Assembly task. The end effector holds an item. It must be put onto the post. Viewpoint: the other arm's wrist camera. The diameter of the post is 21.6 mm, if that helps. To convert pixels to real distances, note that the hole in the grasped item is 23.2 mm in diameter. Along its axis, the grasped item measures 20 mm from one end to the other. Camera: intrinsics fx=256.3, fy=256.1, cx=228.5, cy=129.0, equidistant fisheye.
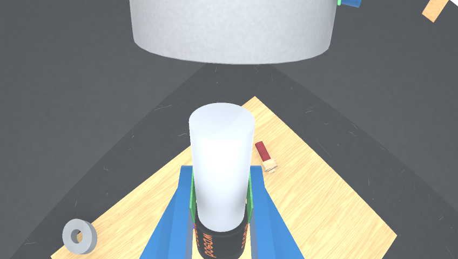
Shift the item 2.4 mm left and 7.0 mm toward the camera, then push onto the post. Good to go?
Yes. It's already straight, so go ahead.
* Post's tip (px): (222, 119)
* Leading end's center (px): (232, 28)
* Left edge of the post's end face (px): (189, 119)
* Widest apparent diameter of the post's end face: 66 px
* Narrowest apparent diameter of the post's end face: 38 px
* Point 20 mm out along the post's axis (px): (222, 62)
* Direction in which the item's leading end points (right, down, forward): [-0.03, 0.80, 0.61]
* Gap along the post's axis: 28.4 mm
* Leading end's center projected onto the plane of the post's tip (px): (229, 108)
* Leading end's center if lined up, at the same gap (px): (223, 34)
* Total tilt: 0 deg
